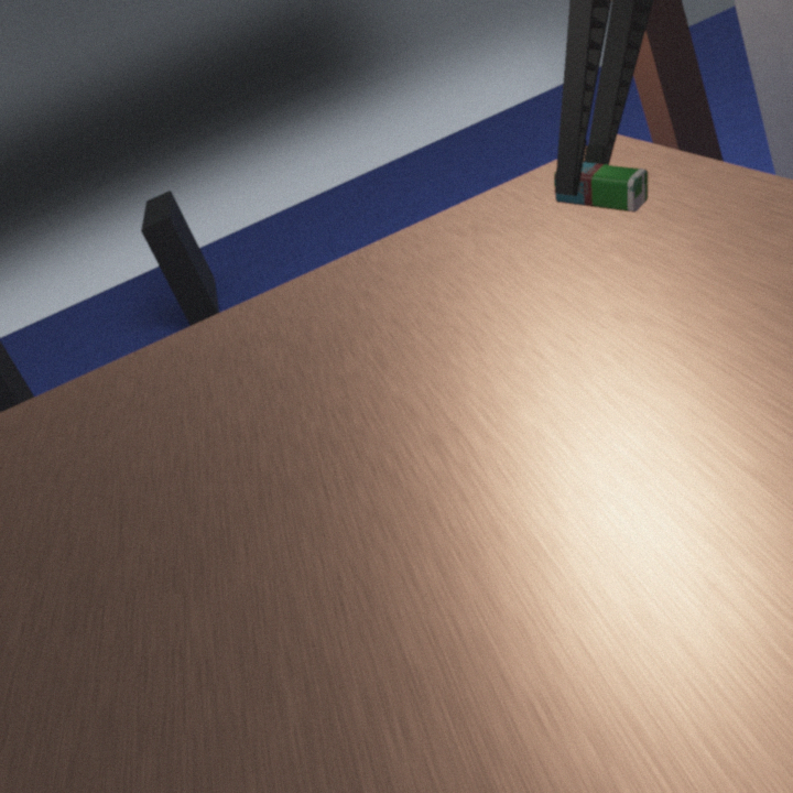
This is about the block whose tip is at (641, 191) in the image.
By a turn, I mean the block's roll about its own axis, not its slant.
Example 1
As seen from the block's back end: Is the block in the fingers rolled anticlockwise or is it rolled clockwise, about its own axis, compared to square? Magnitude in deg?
30 deg clockwise
